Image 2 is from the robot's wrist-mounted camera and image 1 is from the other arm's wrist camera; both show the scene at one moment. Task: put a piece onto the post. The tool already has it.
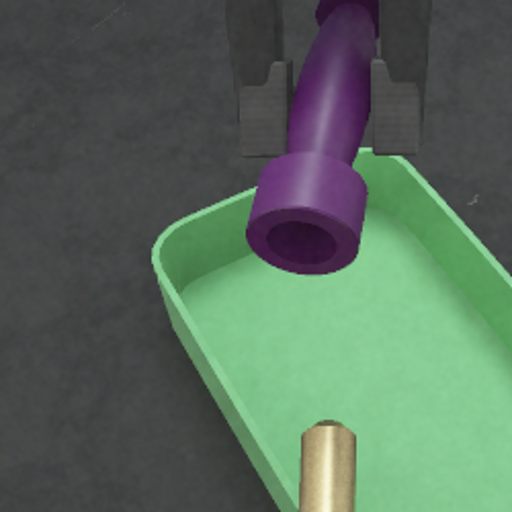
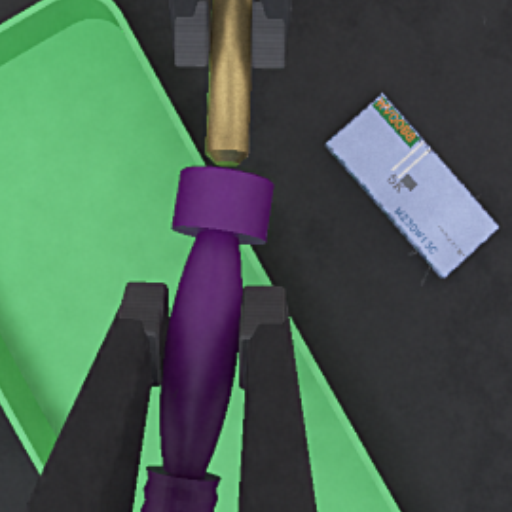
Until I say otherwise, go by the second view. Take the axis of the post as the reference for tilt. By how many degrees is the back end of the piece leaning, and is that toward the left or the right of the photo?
7°, toward the left.
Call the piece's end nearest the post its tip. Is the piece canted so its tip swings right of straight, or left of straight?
Right
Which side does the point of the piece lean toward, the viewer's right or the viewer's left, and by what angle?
The viewer's right, 7°
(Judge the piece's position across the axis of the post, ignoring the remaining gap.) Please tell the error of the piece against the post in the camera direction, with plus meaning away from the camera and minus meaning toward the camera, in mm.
-35.7 mm
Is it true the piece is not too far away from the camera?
Yes
